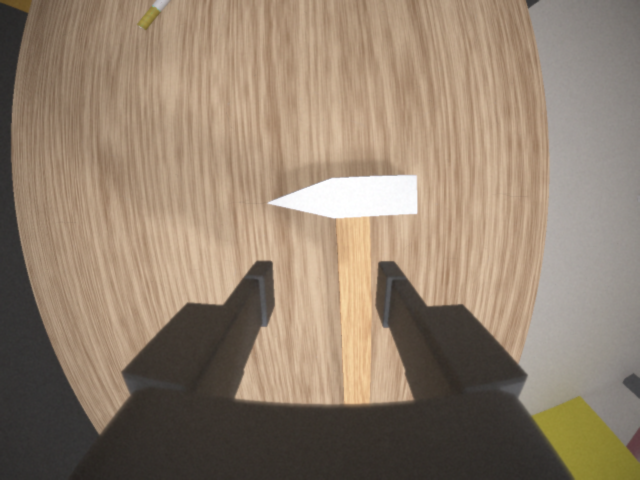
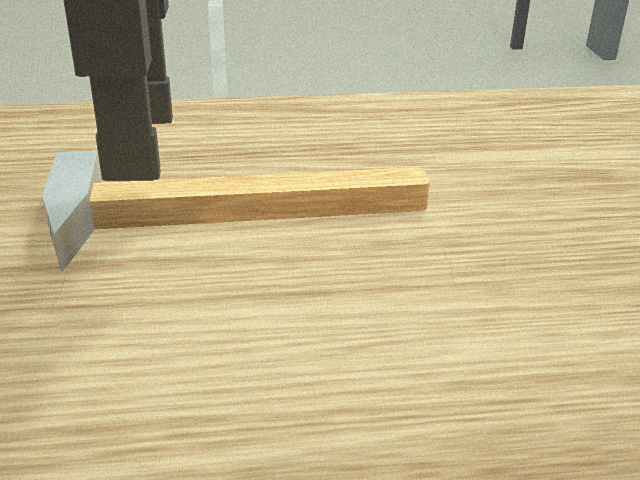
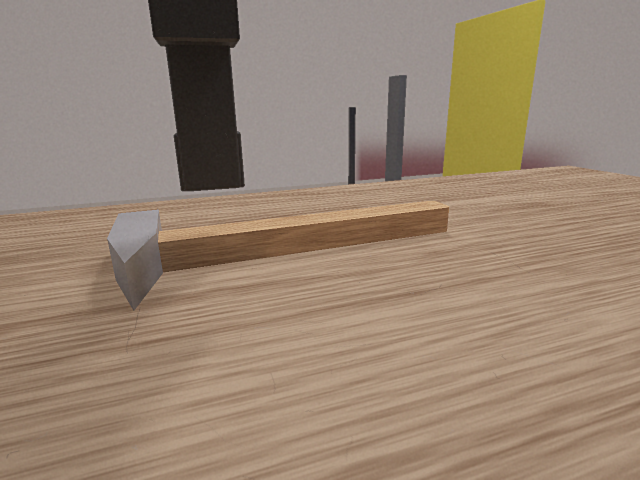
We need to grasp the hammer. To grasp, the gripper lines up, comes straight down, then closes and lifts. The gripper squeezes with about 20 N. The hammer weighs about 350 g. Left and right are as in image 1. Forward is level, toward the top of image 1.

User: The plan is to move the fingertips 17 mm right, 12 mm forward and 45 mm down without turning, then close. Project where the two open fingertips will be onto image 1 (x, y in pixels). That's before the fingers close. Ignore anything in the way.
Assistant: (309, 243) and (390, 243)

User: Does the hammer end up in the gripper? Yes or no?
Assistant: Yes

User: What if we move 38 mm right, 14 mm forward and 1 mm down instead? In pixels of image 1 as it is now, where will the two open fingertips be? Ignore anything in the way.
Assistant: (346, 259) and (444, 258)
